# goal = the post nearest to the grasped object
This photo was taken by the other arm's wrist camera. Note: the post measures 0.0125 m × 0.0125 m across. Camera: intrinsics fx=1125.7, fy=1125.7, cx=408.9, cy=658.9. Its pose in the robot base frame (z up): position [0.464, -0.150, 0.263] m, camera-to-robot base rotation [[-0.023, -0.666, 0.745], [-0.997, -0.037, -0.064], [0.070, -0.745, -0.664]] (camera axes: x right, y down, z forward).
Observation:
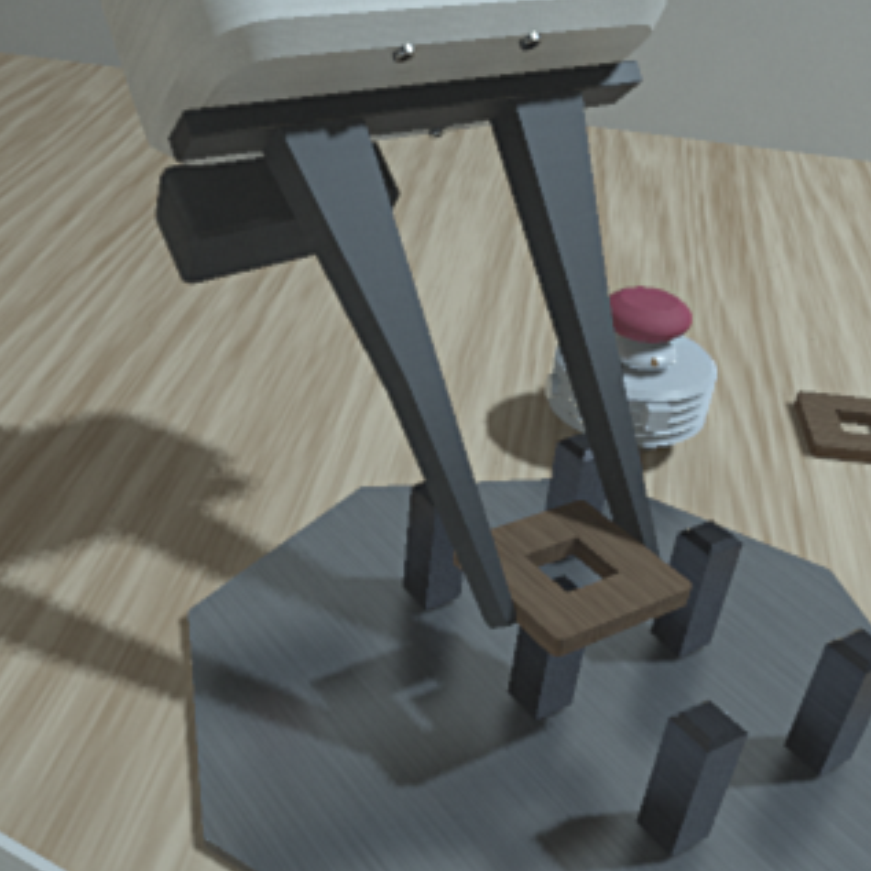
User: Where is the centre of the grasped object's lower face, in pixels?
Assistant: (568, 582)
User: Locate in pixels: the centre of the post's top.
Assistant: (561, 588)
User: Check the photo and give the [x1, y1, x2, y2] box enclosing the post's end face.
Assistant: [537, 574, 585, 603]
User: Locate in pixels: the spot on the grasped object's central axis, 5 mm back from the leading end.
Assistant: (571, 566)
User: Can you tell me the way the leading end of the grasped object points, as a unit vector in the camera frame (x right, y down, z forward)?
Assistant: [-0.07, 0.74, 0.66]
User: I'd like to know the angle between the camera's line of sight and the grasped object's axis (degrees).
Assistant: 53
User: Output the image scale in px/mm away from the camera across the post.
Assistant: 2.4
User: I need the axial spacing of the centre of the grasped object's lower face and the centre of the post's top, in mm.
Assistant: 1.4
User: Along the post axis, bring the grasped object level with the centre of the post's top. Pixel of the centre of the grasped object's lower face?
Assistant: (567, 586)
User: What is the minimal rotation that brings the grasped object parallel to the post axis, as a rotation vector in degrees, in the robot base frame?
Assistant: [0, 0, 0]
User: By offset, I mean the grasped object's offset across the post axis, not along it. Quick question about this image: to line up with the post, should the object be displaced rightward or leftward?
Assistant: It should be displaced leftward.
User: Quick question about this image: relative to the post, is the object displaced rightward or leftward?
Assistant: It's displaced rightward.
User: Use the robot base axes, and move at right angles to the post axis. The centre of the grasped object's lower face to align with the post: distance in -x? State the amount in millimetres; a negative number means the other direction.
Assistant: 1.1
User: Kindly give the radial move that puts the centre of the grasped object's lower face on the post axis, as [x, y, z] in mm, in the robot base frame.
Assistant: [-1.1, 1.6, 0.0]
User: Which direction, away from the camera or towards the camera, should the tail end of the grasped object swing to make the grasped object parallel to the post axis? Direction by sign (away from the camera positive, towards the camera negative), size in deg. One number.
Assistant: 0
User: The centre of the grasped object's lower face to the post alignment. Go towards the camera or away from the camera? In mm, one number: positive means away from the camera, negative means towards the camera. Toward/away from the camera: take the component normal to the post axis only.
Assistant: -1.4
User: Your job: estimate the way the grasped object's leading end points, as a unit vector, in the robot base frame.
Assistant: [0.00, 0.00, -1.00]
